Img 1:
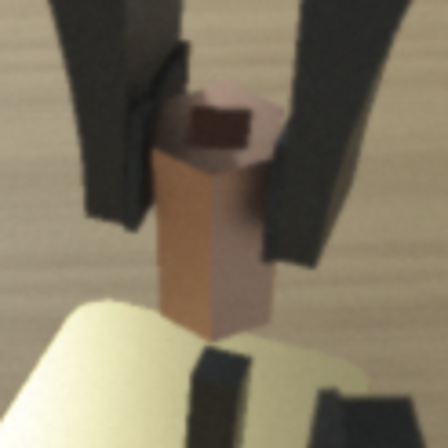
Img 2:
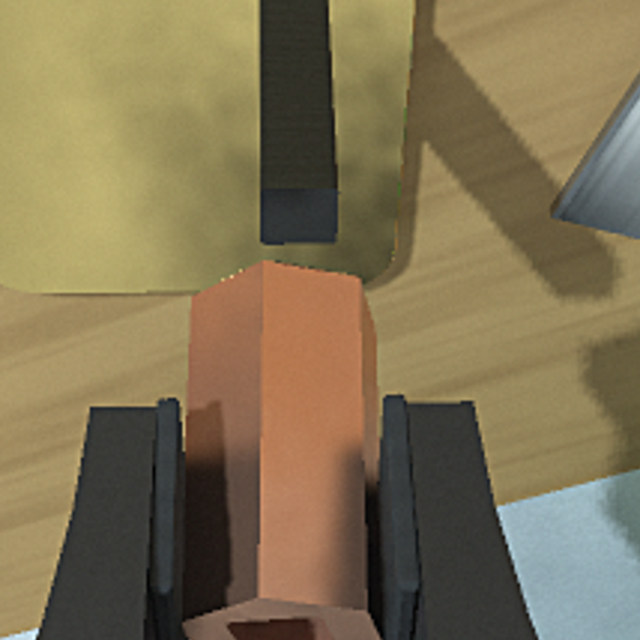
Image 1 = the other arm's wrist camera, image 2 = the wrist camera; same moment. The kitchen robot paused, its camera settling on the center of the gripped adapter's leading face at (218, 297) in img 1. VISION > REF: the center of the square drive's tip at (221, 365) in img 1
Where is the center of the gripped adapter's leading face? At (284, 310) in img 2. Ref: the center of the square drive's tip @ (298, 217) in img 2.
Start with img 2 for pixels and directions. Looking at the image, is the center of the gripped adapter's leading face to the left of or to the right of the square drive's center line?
Left

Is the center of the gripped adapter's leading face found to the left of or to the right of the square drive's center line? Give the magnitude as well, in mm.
1.3 mm left

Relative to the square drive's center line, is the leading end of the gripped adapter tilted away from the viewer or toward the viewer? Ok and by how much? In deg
10° toward

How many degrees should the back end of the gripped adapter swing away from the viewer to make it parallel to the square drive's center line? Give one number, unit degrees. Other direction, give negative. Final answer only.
-10

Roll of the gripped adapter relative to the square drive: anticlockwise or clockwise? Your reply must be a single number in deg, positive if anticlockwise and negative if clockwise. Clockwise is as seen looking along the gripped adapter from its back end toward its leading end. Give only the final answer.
+12

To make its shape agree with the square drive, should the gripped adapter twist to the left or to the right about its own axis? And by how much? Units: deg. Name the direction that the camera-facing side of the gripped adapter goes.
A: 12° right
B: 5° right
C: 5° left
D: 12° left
A

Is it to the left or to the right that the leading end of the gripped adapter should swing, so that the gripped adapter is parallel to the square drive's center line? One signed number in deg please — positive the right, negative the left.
-1
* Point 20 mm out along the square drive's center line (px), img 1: (235, 233)
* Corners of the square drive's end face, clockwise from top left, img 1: (205, 344), (254, 356), (239, 388), (188, 375)
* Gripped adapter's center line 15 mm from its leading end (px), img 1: (218, 206)
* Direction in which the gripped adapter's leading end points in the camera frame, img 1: [0.09, 0.64, 0.76]
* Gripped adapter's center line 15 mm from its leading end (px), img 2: (283, 485)
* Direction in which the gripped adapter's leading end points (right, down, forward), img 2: [0.02, -0.87, 0.50]
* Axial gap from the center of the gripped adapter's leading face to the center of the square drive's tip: 10.3 mm
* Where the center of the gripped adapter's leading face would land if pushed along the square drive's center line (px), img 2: (283, 216)
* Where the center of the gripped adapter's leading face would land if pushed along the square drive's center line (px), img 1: (211, 363)
